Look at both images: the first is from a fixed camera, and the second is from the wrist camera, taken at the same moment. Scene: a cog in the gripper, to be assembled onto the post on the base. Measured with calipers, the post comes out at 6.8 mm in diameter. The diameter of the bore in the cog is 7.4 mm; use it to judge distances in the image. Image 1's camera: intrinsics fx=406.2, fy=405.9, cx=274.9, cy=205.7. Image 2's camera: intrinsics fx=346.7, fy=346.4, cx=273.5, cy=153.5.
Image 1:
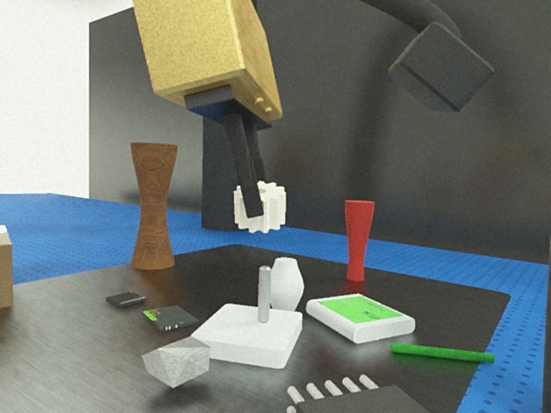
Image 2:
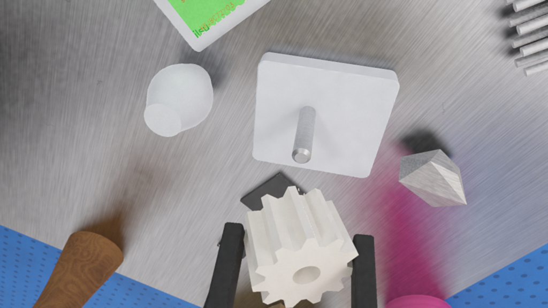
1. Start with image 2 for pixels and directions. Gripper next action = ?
Swing the cog's rear end 20 deg left and 3 deg away from the camera, pivoting on its leading end. Shift the cog 1 mm right and 4 mm towards the camera. Then guide it straight on.
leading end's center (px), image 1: [260, 220]
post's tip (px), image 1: [265, 266]
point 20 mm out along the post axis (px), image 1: [266, 231]
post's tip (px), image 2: [301, 158]
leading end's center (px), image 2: [289, 222]
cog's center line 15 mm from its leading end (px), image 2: [303, 264]
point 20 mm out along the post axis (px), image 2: [294, 198]
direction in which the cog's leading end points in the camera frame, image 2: [-0.20, -0.58, 0.79]
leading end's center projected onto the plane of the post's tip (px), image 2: [297, 167]
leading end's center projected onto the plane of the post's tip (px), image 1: [258, 265]
